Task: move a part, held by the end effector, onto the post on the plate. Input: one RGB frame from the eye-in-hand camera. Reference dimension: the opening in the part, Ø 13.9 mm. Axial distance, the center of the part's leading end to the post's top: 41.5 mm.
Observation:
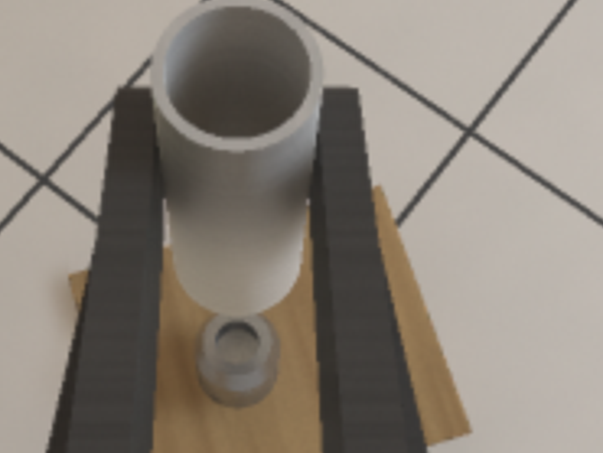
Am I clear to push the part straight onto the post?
Yes. It's lined up and straight, so slide it straight on.

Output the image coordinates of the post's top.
(237, 341)

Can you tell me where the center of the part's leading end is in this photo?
(237, 254)

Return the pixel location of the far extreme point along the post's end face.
(237, 308)

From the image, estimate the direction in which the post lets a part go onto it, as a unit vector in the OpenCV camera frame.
[0.00, 0.40, 0.92]

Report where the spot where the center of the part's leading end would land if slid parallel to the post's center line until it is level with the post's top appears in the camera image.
(237, 342)

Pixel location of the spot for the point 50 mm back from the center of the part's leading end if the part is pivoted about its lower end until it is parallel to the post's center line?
(237, 85)
